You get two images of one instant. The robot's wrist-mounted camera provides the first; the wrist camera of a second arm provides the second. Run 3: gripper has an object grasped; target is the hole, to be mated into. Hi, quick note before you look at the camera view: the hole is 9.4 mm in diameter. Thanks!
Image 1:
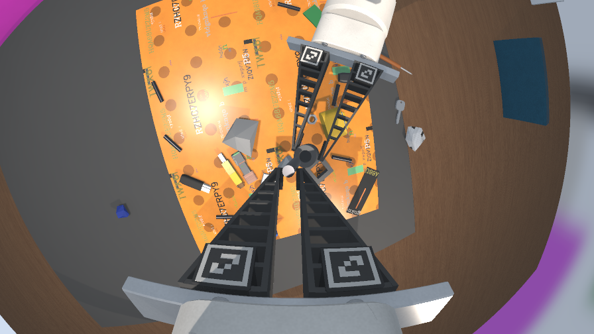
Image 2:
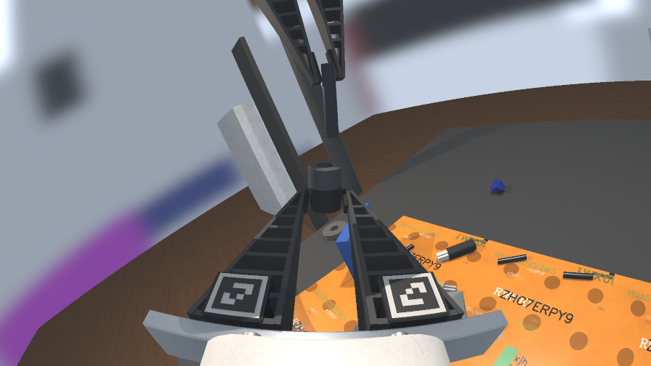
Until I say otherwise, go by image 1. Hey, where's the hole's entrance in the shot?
(305, 156)

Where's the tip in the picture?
(295, 161)

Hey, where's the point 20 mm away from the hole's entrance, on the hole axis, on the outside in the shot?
(301, 158)

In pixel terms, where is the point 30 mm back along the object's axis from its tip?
(290, 169)

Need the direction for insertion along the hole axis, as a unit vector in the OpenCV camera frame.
[0.17, -0.13, 0.98]

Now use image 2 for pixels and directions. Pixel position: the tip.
(332, 137)

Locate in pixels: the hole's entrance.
(325, 164)

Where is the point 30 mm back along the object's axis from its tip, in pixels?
(328, 79)

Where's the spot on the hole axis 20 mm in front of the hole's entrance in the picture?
(325, 126)

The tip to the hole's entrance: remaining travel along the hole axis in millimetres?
14 mm

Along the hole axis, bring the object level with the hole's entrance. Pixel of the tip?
(332, 162)

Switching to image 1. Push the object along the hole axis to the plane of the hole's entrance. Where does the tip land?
(298, 159)

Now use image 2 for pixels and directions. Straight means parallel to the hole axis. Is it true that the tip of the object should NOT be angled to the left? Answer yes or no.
no

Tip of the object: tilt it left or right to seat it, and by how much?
Left by 4°

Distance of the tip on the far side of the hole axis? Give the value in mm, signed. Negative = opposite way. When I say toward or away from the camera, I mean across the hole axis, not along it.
4

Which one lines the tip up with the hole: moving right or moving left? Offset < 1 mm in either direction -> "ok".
Left

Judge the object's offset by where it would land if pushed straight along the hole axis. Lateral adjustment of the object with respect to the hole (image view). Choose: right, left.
Left

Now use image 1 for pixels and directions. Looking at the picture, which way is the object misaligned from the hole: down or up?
Down

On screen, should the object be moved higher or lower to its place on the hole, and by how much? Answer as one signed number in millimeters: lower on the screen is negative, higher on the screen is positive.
+3 mm

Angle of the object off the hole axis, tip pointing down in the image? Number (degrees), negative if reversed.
-2
